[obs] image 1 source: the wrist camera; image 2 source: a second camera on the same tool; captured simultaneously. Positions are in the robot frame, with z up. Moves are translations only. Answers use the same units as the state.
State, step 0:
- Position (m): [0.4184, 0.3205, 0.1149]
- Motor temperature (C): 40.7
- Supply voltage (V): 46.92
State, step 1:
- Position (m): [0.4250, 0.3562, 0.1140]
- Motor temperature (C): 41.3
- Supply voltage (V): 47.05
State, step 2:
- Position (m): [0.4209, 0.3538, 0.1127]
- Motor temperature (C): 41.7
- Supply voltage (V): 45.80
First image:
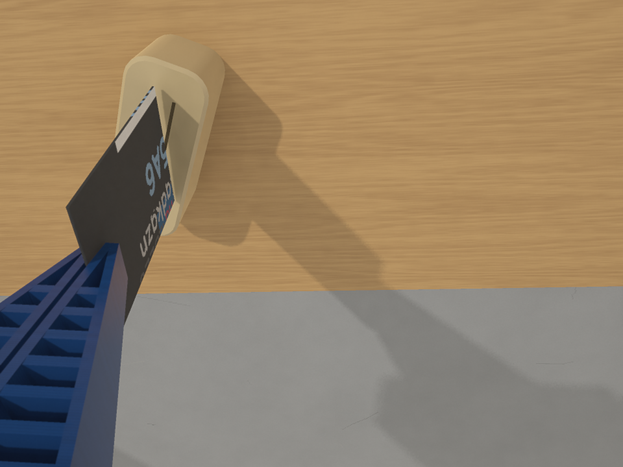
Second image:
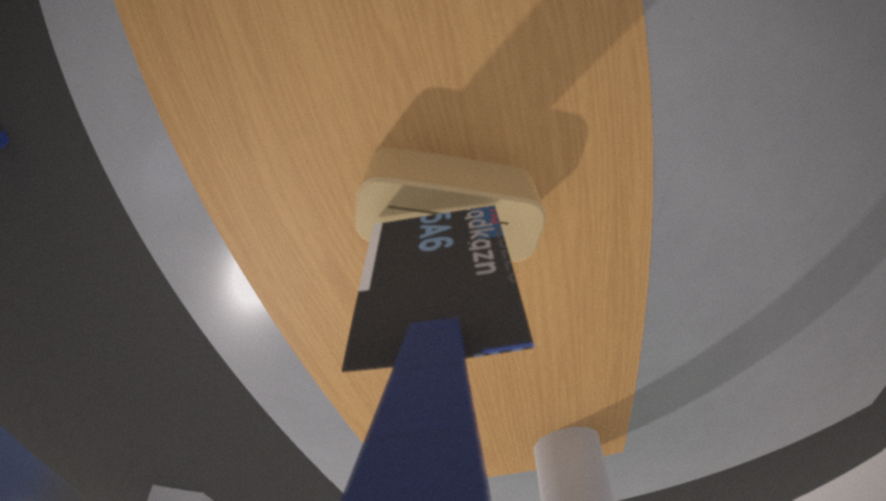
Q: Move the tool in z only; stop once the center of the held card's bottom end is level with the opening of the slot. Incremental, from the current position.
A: [0.0000, 0.0000, -0.0020]
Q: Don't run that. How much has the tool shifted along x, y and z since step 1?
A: [-0.0041, -0.0024, -0.0013]
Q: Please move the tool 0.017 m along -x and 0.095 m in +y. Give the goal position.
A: [0.4039, 0.4488, 0.1127]
